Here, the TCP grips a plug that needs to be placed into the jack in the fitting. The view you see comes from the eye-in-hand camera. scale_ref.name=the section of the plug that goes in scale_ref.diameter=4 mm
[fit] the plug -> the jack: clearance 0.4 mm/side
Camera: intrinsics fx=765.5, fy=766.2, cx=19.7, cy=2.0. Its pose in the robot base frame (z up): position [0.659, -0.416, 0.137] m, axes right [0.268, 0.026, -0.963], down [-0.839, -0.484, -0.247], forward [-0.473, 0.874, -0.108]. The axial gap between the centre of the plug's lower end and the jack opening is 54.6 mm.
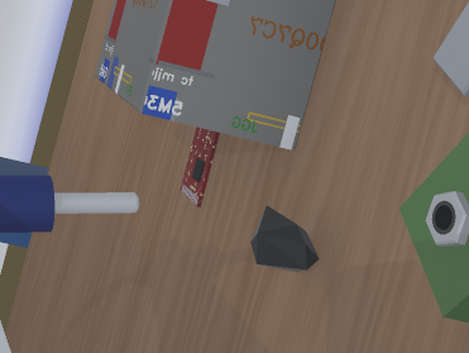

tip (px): [137, 202]
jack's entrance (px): [443, 217]
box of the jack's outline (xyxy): [435, 205, 452, 230]
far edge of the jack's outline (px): [435, 216]
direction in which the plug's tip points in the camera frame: [0.99, 0.03, 0.13]
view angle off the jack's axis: 53°
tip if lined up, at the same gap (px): [175, 153]
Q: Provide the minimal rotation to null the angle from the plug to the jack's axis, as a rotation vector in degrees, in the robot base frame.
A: [-8, 10, 0]
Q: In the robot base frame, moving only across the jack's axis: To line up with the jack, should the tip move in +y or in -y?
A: -y
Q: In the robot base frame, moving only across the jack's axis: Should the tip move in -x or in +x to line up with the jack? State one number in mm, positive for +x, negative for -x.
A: 18.7
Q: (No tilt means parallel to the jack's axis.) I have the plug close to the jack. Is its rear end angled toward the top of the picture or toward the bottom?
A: Bottom
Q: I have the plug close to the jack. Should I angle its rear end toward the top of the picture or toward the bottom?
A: Top
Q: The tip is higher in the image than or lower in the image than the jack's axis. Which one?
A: lower
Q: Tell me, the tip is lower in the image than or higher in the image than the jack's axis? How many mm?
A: lower, 10.7 mm
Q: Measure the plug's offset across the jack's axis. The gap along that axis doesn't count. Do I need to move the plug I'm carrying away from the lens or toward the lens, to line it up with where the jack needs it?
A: I need to move it toward the lens.
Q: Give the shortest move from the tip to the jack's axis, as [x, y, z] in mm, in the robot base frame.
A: [18.7, -6.1, 0.0]
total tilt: 13°
